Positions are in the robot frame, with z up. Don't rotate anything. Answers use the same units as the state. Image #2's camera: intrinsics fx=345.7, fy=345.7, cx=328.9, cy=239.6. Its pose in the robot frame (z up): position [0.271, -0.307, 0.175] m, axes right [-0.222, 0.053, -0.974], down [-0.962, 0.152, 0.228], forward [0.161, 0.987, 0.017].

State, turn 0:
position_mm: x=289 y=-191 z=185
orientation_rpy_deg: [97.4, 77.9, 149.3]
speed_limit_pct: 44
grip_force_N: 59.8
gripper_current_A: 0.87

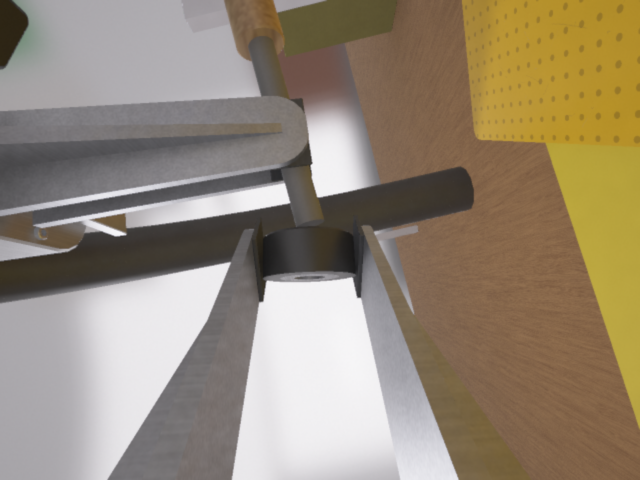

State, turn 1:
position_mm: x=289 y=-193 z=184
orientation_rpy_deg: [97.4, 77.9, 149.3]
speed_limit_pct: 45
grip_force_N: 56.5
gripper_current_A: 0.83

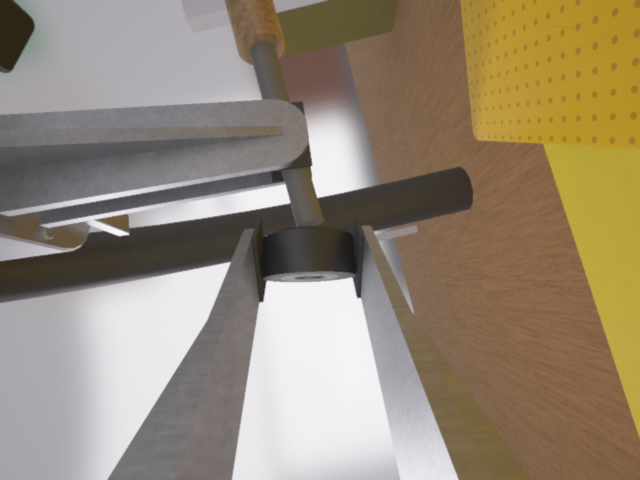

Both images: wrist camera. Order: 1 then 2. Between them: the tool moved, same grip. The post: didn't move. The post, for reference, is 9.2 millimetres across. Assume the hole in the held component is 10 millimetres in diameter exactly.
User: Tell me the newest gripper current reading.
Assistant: 0.83 A
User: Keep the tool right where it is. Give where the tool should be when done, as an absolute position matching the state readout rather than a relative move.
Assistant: x=289 y=-193 z=184
